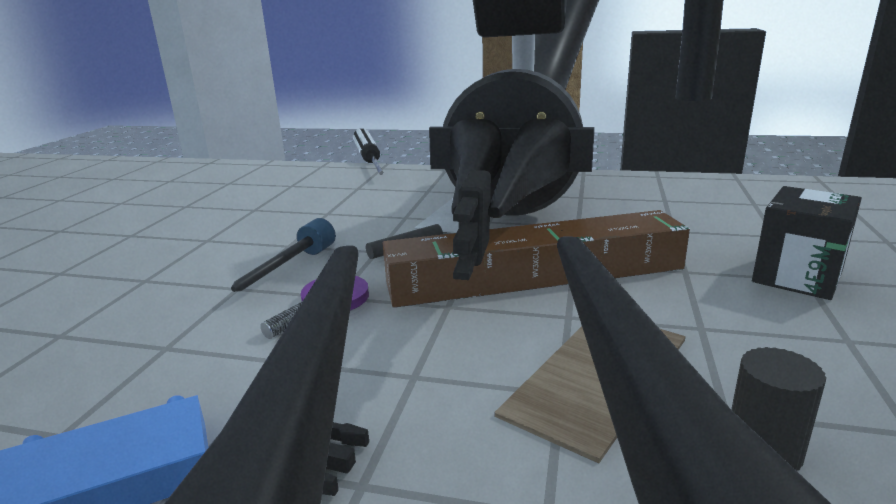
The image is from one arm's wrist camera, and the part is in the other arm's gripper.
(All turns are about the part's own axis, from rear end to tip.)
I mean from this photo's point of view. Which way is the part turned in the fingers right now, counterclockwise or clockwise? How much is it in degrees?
clockwise, 1.8°
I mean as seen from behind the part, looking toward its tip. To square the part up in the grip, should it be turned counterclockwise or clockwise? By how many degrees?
clockwise, 1.8°
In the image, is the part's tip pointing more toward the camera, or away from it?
toward
